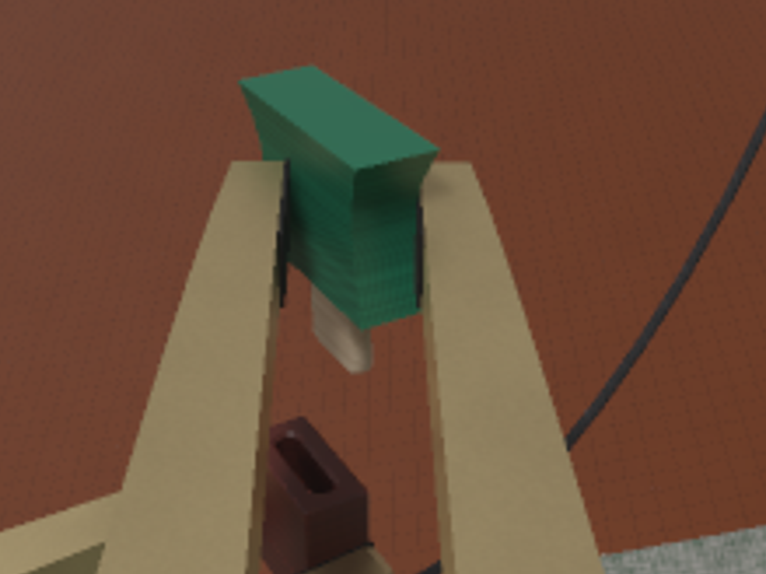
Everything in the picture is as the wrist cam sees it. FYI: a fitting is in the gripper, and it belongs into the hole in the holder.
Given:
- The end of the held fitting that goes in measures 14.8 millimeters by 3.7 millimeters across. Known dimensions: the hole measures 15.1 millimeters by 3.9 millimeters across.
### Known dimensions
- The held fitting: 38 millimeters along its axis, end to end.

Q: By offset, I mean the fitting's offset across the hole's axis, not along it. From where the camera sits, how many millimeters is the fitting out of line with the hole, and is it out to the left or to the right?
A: 6.3 mm, to the right

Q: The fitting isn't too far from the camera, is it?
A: Yes, it is.

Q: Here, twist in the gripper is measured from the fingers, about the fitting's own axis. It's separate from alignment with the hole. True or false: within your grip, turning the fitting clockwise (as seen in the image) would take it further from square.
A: False

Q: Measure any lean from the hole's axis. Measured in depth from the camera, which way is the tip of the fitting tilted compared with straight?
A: Toward the camera

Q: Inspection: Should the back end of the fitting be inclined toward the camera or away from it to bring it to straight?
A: The back end should be inclined 2° toward the camera.

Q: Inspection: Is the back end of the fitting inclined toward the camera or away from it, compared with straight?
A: The back end is inclined 2° away from the camera.
